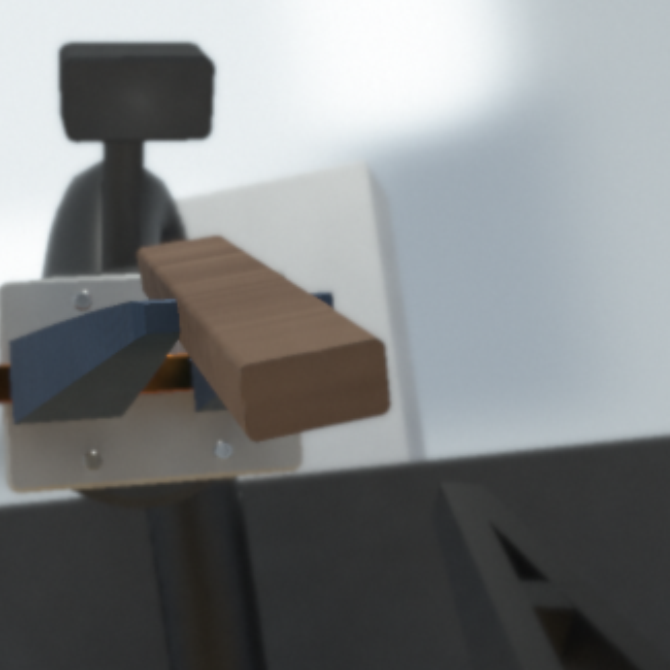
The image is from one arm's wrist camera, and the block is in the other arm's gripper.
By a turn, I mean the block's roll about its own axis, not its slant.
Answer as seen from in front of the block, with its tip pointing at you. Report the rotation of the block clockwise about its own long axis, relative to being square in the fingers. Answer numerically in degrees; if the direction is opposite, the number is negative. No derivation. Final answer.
-8
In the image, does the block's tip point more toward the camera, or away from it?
toward
